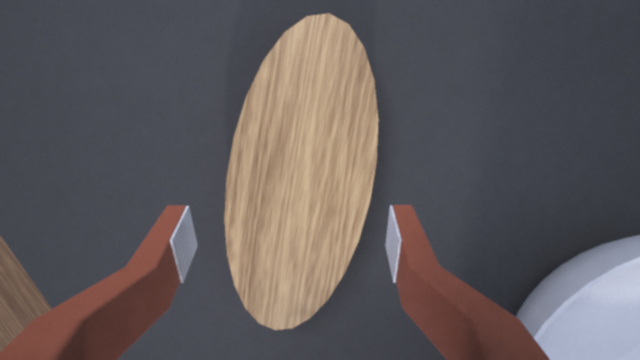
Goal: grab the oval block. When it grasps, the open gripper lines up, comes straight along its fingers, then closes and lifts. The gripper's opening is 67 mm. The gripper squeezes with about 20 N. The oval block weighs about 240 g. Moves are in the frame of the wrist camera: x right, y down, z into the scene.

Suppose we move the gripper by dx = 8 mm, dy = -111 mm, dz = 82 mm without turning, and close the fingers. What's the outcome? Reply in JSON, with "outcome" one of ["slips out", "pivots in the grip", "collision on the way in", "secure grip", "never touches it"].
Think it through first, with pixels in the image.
Open fingertips: (255, 9) and (375, 9)
Their height above the table: 12 mm
Way in: clear.
The fingers overlap it by 22 mm from their tips.
They meet a corner or a slope.
That's too steep for friction to hold.
Answer: {"outcome": "slips out"}

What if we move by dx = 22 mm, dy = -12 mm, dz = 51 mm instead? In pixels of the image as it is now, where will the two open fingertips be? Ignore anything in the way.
(274, 188) and (415, 188)

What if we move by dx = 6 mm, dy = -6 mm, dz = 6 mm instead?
(214, 208) and (400, 207)

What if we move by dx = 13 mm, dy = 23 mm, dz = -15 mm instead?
(220, 306) and (438, 306)

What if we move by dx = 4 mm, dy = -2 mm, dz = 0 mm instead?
(206, 219) and (400, 219)

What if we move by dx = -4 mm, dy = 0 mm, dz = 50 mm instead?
(219, 213) and (361, 213)

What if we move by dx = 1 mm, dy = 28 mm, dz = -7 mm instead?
(190, 314) and (394, 314)

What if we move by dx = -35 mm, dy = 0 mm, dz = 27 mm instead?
(128, 218) and (290, 218)

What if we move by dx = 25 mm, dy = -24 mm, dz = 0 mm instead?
(264, 156) and (458, 156)
